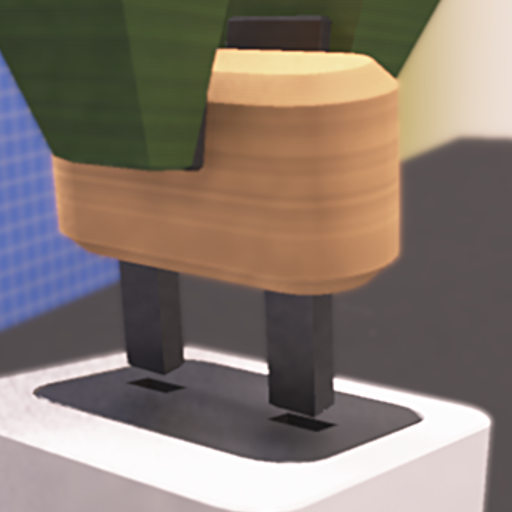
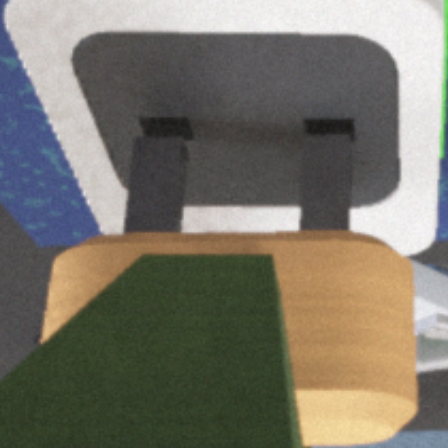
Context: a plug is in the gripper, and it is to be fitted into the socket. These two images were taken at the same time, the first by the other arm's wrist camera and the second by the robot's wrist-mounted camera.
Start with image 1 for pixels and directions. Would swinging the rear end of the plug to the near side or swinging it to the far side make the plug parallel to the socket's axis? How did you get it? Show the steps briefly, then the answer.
If it were straight, the plug would be seen about 76° from end-on
It's seen about 65° from end-on
Its rear end leans 76 - 65 = 11° to the near side, so its leading end points to the far side
Answer: far side
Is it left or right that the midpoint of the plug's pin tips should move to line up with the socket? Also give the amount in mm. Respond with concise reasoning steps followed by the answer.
Leading end at (225, 386), socket at (225, 402)
Gap along the axis ≈ 2.0 mm
Pushed straight in, it lands at (224, 402)
Its miss has a component of 1.2 px left
Scale that way ≈ 8.27 px/mm
Offset = 1.2 / 8.27 = 0.1 mm
Answer: 0.1 mm right
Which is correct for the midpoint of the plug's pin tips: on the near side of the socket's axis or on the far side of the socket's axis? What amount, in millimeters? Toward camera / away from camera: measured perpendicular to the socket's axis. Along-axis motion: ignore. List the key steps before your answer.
Image 1: leading end at (225, 386), socket at (225, 402)
Image 2: leading end at (244, 140), socket at (248, 129)
Let g be the gap along the axis, d the offset away from image 1's camera, and s the offset to the right in image 1
s ≈ -0.1 mm
In image 1 it looks 2.0 mm out along the axis: 0.97 g + 0.26 d = 2.0
In image 2 it looks -0.2 mm across the axis (right is positive): -0.78 d + 0.63 s = -0.2
Solving: g = 2.0 mm, d = 0.2 mm
Answer: 0.2 mm to the far side
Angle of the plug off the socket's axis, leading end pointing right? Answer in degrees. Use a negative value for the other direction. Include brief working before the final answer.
Leading end at (225, 386)
30 mm back along its center line: (211, 143)
If it were straight, that would be at (237, 137)
The difference has a component of 25.5 px left
At about 8.7 px/mm, that's 25.5 / 8.7 = 2.9 mm
Its rear end leans asin(2.9 / 30) = 6° that way, so its leading end points right
Answer: 6
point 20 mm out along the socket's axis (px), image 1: (233, 239)
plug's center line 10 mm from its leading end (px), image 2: (240, 207)
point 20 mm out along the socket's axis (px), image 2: (228, 248)
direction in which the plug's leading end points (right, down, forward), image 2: [-0.02, -0.92, 0.39]
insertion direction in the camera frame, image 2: [0.02, -0.82, 0.57]
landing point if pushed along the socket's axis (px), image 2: (246, 129)
